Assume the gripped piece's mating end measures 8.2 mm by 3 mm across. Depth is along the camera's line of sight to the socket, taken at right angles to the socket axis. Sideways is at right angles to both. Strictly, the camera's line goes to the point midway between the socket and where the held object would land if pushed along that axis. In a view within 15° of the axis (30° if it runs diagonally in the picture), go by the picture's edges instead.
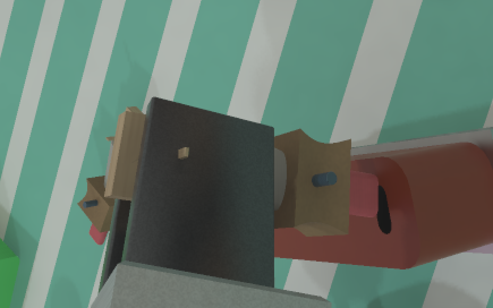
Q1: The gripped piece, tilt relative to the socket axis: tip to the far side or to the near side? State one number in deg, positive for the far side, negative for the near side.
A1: 0
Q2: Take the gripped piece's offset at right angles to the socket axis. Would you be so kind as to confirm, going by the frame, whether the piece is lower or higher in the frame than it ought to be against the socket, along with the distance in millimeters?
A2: Higher, 2.7 mm
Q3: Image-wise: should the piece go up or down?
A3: Down
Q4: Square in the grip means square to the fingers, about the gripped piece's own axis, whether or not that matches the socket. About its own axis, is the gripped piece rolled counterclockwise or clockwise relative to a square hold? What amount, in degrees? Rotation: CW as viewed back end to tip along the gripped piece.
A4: clockwise, 22°
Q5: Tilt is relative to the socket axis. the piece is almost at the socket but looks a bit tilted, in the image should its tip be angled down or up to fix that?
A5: its tip should be angled up.
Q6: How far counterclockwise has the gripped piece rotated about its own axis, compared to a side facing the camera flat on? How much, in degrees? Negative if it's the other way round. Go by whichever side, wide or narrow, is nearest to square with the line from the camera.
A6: 9
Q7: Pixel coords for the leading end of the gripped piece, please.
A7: (373, 196)
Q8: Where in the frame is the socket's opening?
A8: (382, 209)
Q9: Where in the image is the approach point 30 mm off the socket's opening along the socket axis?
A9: (250, 240)
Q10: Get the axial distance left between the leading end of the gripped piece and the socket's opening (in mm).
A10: 1.2 mm
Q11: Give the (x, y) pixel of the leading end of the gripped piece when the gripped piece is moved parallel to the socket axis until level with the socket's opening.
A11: (378, 194)
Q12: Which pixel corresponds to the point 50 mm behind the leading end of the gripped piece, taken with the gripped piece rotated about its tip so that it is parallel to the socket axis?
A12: (130, 249)
